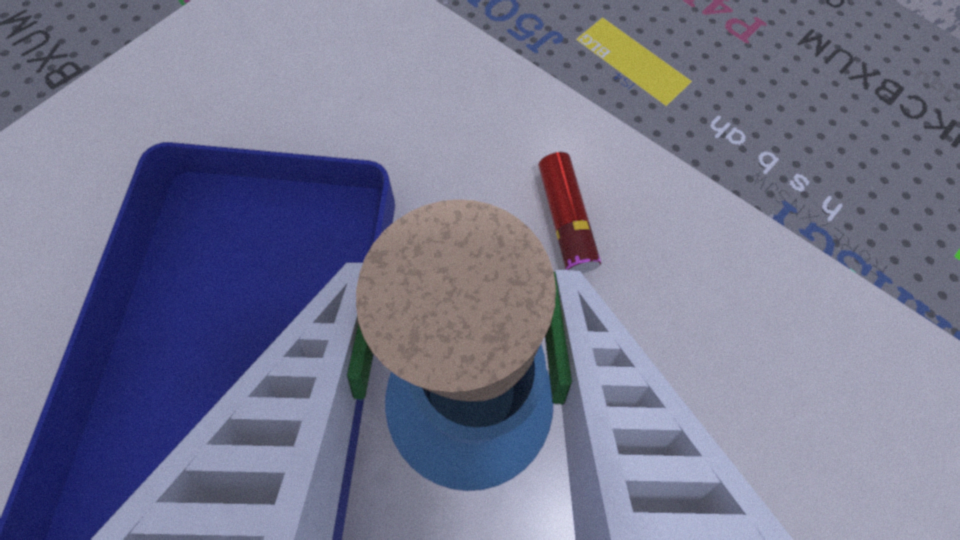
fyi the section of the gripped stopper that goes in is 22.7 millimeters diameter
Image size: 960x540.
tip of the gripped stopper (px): (477, 350)
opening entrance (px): (477, 366)
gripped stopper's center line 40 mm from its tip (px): (454, 289)
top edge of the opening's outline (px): (477, 310)
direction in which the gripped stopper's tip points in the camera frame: [0.07, 0.34, 0.94]
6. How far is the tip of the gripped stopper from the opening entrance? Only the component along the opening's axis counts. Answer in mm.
Can't tell exactly from nearly end-on: probably 0 to 11 mm. A look from the side would settle it.
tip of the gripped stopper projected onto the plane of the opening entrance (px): (477, 352)
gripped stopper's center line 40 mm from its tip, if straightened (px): (490, 284)
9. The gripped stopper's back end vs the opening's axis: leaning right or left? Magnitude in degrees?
left, 6°
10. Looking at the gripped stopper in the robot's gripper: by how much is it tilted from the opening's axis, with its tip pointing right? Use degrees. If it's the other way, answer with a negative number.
+6
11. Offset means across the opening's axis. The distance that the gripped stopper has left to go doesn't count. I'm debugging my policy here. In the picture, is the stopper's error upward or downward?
Upward
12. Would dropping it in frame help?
Yes
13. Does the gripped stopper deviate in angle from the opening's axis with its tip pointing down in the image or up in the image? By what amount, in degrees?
up, 1°
